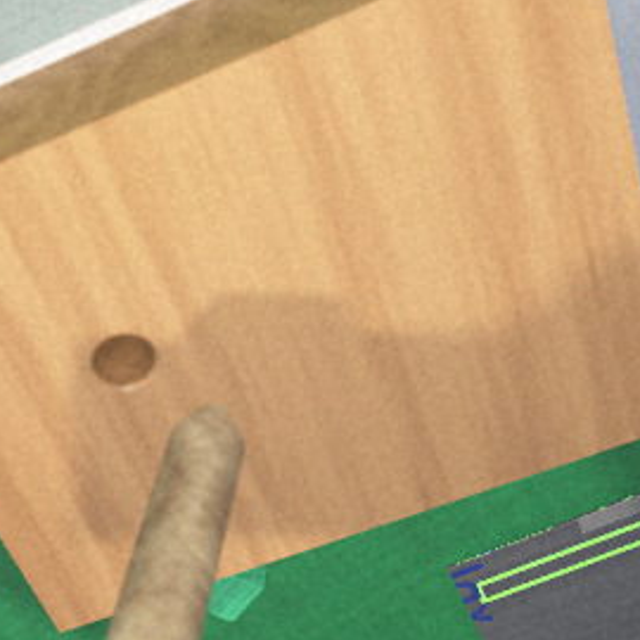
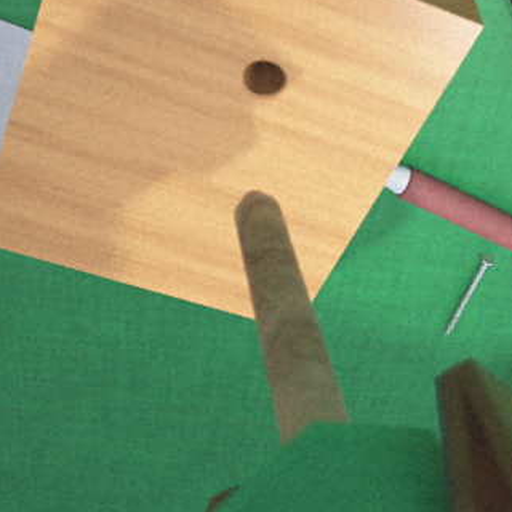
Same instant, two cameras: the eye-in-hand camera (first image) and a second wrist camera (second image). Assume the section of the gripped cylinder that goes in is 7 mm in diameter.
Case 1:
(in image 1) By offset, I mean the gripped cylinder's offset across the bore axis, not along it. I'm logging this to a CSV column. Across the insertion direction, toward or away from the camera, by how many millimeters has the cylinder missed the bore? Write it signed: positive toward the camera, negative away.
4.9
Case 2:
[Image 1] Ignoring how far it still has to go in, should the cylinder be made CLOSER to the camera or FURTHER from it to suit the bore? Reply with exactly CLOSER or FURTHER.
FURTHER
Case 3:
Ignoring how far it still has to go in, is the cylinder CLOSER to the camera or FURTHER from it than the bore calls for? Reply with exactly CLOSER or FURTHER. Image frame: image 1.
CLOSER
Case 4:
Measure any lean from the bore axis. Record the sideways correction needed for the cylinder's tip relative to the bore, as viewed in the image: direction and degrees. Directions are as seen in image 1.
Left, 19°
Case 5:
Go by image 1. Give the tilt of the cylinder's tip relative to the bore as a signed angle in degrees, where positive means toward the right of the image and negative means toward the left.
+19°
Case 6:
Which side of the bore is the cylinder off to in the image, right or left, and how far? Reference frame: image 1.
Right, 7.8 mm
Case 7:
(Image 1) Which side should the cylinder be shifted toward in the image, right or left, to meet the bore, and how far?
Left, 7.8 mm
